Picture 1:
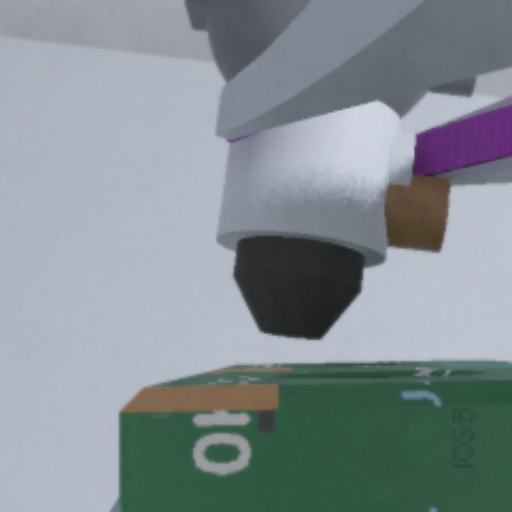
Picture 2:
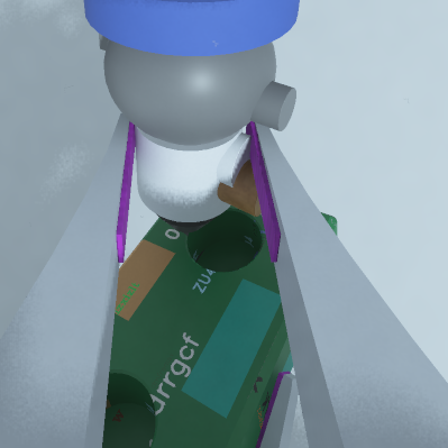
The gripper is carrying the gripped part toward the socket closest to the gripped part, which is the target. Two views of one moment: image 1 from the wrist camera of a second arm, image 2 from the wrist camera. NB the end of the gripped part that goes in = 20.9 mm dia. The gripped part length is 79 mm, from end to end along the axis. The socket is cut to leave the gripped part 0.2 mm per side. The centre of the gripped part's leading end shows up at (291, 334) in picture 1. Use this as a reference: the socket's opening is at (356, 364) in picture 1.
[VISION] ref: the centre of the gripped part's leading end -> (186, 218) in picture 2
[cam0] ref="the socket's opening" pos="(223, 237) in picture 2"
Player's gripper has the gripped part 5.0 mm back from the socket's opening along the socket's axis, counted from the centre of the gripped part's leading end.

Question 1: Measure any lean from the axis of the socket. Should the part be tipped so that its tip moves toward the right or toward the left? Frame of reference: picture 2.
Its tip should move toward the right.
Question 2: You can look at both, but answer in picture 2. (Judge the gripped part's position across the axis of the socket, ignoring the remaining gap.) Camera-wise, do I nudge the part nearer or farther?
nearer
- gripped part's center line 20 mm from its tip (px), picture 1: (305, 213)
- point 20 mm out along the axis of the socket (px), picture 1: (353, 241)
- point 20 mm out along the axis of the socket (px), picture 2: (215, 186)
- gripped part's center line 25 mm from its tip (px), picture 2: (188, 151)
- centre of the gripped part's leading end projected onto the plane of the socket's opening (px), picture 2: (189, 230)
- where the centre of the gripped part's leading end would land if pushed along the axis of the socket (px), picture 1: (291, 365)
